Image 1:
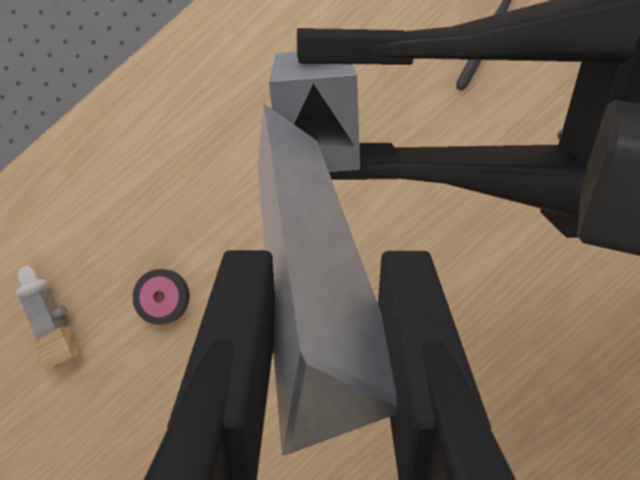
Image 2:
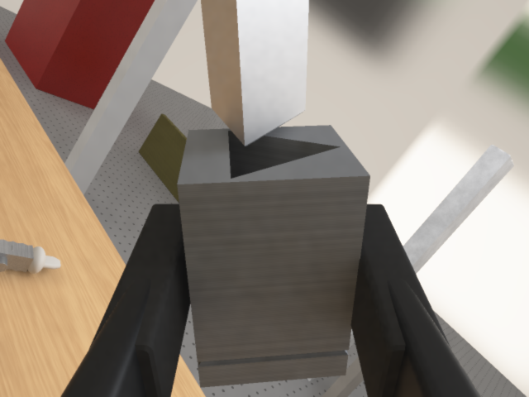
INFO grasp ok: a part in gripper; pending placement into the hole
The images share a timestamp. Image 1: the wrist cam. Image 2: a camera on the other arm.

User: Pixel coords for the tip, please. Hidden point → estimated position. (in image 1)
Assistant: (279, 136)

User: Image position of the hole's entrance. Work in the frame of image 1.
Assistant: (316, 127)

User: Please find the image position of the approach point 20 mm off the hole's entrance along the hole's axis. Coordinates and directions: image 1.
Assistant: (318, 150)

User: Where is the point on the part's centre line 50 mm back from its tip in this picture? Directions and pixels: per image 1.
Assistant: (294, 212)

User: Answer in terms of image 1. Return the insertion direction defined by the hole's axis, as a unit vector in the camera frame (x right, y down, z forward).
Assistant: [-0.03, -0.51, 0.86]

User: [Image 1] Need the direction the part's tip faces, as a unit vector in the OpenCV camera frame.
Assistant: [-0.14, -0.52, 0.84]

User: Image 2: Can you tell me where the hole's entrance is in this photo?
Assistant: (267, 149)

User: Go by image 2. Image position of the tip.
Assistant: (254, 123)

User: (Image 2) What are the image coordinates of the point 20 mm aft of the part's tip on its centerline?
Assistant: (249, 21)

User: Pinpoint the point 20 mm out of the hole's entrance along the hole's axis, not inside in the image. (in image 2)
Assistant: (266, 33)

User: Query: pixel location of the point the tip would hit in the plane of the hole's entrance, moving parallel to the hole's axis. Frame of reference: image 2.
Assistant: (254, 129)

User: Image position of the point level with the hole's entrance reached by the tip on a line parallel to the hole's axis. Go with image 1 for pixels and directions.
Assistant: (279, 135)

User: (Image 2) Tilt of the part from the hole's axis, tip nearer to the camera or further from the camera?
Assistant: further

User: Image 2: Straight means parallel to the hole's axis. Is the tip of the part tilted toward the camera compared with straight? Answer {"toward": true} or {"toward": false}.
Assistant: {"toward": false}

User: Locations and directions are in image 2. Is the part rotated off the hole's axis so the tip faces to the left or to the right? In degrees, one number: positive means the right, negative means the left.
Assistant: +1

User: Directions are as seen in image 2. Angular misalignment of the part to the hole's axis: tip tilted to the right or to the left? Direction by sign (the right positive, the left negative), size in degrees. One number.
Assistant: +1

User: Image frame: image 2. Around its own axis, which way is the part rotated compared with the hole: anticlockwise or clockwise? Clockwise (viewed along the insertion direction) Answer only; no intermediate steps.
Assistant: anticlockwise

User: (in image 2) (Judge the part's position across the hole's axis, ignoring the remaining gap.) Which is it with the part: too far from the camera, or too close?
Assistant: Too far from the camera, 11.7 mm.

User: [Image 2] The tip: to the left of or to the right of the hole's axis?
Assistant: left

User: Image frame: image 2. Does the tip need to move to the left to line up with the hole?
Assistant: no

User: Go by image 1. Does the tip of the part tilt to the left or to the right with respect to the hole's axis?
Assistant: left

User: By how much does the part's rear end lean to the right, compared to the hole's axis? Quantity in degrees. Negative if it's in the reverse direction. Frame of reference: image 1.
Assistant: +6

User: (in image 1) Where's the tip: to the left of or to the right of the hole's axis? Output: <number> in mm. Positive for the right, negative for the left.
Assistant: -11.6

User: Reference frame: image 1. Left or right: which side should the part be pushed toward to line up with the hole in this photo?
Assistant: right
